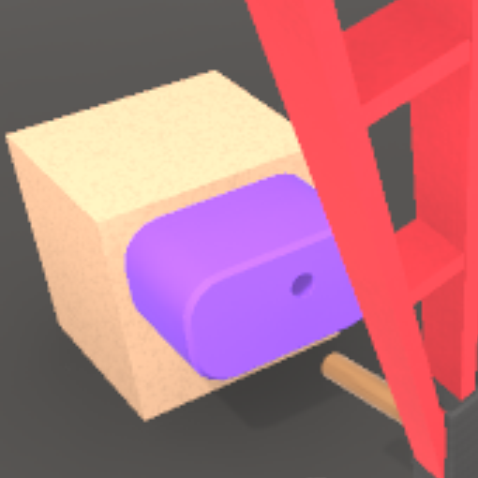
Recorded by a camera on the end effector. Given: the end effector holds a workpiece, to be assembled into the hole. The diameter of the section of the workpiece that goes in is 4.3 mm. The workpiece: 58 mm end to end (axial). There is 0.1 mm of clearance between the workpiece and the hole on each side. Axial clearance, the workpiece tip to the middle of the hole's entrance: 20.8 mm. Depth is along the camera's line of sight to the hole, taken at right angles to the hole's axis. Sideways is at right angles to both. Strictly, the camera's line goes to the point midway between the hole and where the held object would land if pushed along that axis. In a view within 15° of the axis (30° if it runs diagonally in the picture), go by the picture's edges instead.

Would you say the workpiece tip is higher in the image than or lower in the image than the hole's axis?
lower

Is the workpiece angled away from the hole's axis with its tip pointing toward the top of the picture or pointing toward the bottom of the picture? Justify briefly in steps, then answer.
Tip at [333, 365]
10 mm back along its center line: [371, 388]
If it were straight, that would be at [369, 397]
The difference has a component of 8.1 px toward the top of the picture
At about 6.57 px/mm, that's 8.1 / 6.57 = 1.2 mm
Its rear end leans asin(1.2 / 10) = 7° that way, so its tip points toward the bottom of the picture
Answer: down

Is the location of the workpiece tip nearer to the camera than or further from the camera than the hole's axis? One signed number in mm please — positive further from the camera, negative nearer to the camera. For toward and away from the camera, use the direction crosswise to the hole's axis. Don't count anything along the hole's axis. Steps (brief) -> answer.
Tip at [333, 365], hole at [303, 285]
Gap along the axis ≈ 20.8 mm
Pushed straight in, it lands at [265, 305]
Its miss has a component of 16.5 px nearer to the camera
Scale that way ≈ 4.42 px/mm
Offset = 16.5 / 4.42 = 3.7 mm
Answer: -3.7

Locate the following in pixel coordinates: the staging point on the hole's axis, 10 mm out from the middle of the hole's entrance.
[335, 312]

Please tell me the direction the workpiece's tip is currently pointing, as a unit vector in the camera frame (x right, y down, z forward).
[-0.64, -0.40, 0.65]

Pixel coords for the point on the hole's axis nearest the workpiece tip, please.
[372, 344]
